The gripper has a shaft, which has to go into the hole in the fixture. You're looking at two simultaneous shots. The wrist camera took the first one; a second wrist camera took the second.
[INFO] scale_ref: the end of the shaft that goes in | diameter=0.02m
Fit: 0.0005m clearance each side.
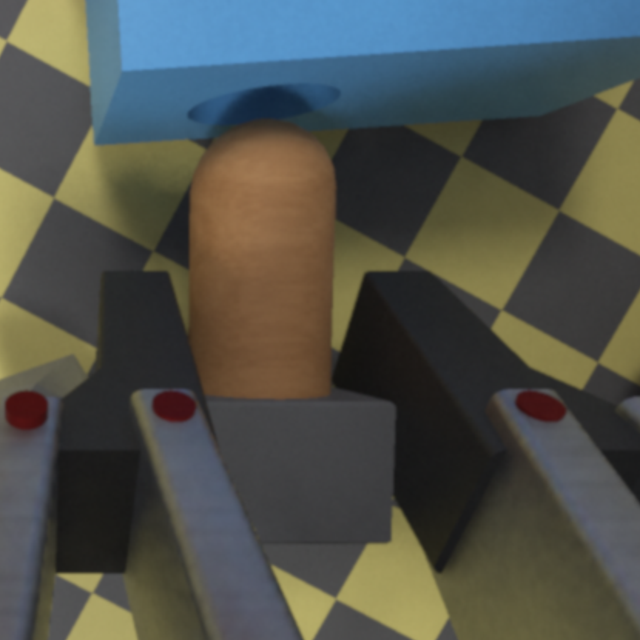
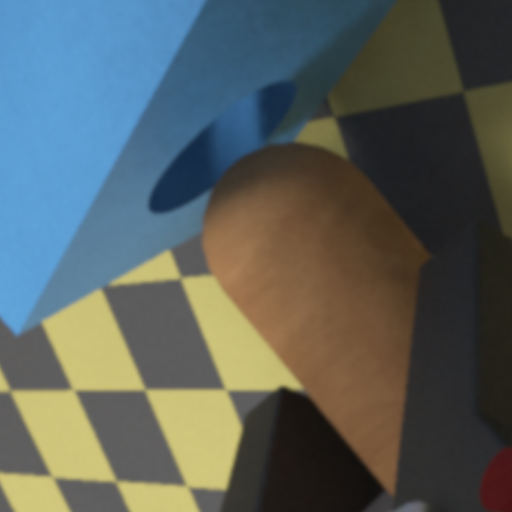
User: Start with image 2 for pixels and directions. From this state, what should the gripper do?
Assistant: Tilt the shaft's tail end 2.9° to the right and 2.5° toward the viewer, pivoting on its leading end. Then push it straight in.
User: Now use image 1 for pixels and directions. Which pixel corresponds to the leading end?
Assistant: (262, 122)
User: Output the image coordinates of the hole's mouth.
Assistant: (261, 106)
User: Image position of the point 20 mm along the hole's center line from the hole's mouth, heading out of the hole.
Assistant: (267, 246)
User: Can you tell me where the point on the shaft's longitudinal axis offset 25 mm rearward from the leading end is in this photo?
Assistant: (259, 296)
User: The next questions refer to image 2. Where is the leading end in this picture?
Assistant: (237, 164)
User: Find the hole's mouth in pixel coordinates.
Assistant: (224, 148)
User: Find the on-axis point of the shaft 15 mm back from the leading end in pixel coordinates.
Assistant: (325, 270)
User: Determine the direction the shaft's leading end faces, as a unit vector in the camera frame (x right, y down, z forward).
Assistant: [-0.63, -0.77, -0.05]
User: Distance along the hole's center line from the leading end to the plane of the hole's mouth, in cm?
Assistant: 0.22 cm
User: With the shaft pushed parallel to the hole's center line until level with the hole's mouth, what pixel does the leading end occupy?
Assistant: (224, 148)
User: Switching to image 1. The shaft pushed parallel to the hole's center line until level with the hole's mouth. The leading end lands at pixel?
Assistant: (261, 106)
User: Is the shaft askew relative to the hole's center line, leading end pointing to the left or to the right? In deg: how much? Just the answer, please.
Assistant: 3.5° right
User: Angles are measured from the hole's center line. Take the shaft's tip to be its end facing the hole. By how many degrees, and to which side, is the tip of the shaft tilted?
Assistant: 3.5° to the right
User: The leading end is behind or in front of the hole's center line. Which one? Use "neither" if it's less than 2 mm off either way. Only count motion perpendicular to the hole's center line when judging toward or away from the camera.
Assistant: neither
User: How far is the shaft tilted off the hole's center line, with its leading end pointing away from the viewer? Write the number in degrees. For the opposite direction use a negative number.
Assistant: 1.4
